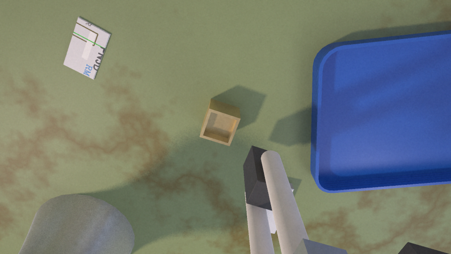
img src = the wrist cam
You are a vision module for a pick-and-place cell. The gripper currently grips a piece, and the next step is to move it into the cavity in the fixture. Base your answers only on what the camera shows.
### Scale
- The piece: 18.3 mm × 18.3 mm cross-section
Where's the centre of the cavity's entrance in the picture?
x=219, y=127
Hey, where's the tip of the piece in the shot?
x=258, y=158
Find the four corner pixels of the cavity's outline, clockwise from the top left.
x=211, y=112, x=236, y=120, x=228, y=143, x=202, y=135
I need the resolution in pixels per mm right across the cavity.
1.4
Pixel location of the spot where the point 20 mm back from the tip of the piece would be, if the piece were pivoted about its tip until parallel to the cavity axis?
x=261, y=174
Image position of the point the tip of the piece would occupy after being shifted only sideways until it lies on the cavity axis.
x=219, y=128
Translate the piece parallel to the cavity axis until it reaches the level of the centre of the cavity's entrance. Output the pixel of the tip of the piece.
x=258, y=158
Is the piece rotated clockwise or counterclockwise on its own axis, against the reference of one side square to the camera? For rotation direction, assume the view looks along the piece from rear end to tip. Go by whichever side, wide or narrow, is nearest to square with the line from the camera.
Clockwise
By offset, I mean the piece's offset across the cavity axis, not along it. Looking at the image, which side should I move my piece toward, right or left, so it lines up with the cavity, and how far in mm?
Left, 26.5 mm
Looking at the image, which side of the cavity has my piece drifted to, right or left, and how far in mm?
Right, 26.5 mm
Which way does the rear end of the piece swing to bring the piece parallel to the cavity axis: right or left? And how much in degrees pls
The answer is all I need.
0°
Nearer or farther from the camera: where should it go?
nearer
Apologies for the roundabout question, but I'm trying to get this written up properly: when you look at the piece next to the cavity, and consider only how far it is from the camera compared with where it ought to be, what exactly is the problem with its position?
It's too far from the camera
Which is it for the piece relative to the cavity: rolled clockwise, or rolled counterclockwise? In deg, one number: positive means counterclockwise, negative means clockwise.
0
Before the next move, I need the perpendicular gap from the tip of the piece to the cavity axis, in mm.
38.6
